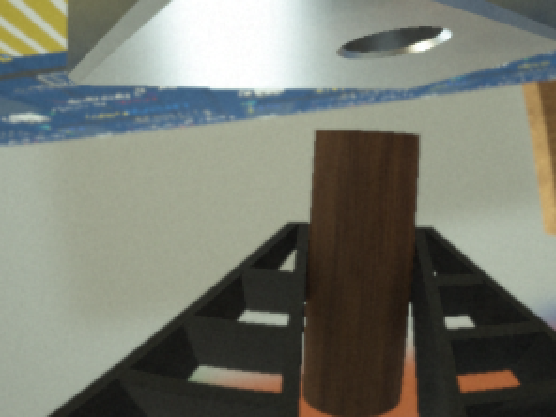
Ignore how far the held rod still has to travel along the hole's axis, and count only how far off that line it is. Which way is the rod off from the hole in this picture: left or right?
left
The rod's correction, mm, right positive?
5.9 mm
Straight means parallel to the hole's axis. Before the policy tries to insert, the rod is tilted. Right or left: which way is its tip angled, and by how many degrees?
Right, 11 degrees
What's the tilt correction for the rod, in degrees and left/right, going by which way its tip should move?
11° left
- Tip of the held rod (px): (367, 133)
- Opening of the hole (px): (394, 44)
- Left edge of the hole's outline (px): (342, 53)
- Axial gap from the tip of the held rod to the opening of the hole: 12.3 mm
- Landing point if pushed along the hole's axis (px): (354, 50)
